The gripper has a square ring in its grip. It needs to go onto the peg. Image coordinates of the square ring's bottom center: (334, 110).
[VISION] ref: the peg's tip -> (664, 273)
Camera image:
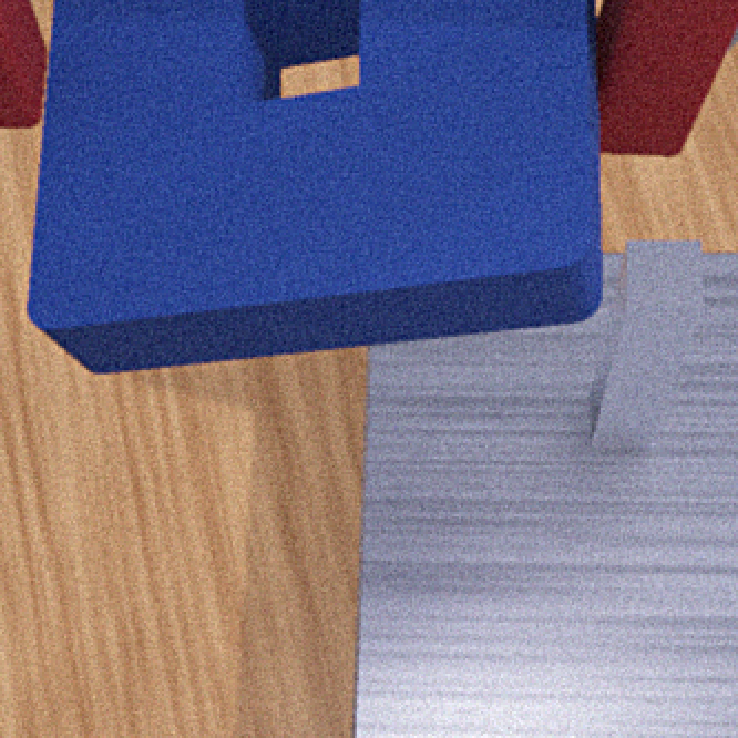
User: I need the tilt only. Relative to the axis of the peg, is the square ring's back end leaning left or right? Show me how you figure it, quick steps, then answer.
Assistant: Bottom at (334, 110)
10 mm back along its center line: (291, 23)
If it were straight, that would be at (319, 20)
The difference has a component of 27.9 px left
At about 13.82 px/mm, that's 27.9 / 13.82 = 2.0 mm
Its back end leans asin(2.0 / 10) = 12° that way, so its bottom points right
Answer: left
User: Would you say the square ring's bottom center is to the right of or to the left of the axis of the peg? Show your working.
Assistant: Bottom at (334, 110), peg at (664, 273)
Gap along the axis ≈ 33.2 mm
Pushed straight on, it lands at (367, 312)
Its miss has a component of 293.1 px left
Scale that way ≈ 9.51 px/mm
Offset = 293.1 / 9.51 = 30.8 mm
Answer: left
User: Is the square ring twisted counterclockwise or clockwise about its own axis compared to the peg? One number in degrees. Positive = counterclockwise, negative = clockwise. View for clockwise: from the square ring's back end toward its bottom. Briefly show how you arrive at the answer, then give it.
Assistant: Across its bottom, its midline runs from (98, 148) to (598, 67)
Matched to the peg, that would run from (98, 144) to (598, 71)
So it's rolled about 1° counterclockwise
Answer: 1
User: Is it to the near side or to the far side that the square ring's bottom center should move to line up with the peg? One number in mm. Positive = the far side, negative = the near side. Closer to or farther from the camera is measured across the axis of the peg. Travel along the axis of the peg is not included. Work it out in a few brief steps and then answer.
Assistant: Bottom at (334, 110), peg at (664, 273)
Gap along the axis ≈ 33.2 mm
Pushed straight on, it lands at (367, 312)
Its miss has a component of 54.5 px to the near side
Scale that way ≈ 8.66 px/mm
Offset = 54.5 / 8.66 = 6.3 mm
Answer: 6.3
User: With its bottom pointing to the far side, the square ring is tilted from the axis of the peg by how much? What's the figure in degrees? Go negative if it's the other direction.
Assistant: 1
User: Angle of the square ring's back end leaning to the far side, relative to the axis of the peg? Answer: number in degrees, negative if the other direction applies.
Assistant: -1
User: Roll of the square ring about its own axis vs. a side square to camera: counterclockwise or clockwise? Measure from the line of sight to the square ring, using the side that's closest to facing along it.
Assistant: clockwise
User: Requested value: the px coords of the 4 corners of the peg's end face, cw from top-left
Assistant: (626, 240), (701, 239), (703, 307), (627, 307)
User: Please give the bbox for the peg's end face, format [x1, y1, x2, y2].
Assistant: [626, 239, 703, 307]
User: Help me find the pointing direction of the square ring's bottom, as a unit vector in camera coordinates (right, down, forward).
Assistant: [0.26, 0.21, 0.94]
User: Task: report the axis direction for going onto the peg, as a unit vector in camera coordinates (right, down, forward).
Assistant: [0.06, 0.22, 0.97]
